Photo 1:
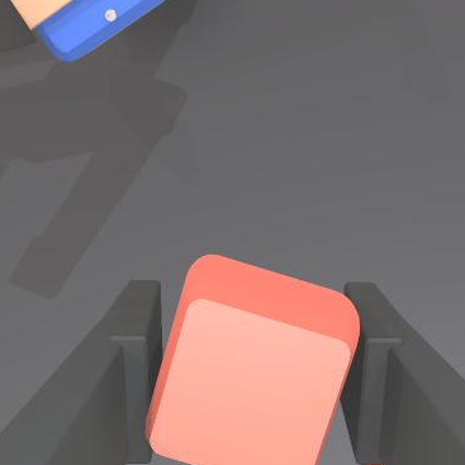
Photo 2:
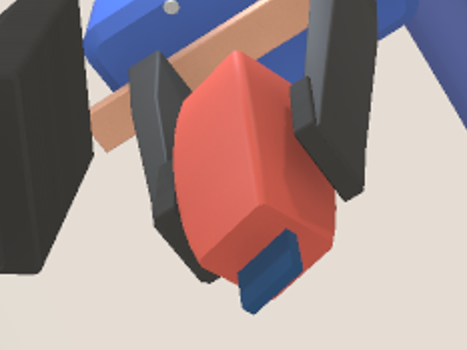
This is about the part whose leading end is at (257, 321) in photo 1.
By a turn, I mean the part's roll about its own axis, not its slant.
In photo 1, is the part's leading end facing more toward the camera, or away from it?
away

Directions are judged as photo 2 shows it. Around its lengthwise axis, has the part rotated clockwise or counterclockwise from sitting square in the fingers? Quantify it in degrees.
counterclockwise, 16°
